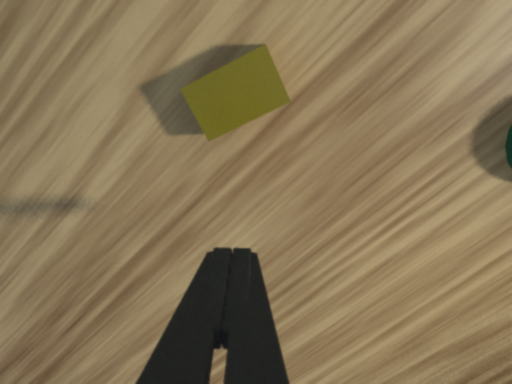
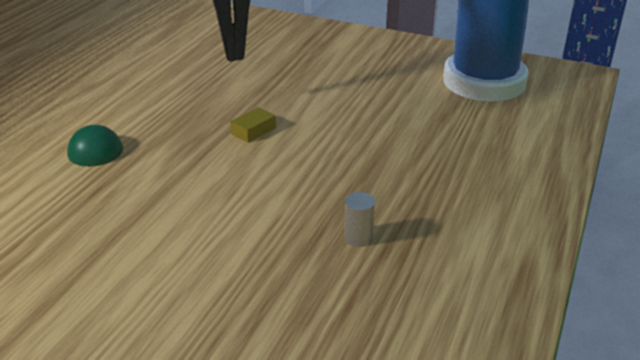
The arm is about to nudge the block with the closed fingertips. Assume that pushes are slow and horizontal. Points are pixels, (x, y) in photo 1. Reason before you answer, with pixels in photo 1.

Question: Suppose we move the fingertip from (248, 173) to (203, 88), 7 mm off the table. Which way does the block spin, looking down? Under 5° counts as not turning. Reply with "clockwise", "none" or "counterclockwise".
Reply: Center of mass: (236, 93)
Looking along the push, its line passes 12 mm left of the center of mass.
Pushing on the left turns it clockwise.
Answer: clockwise
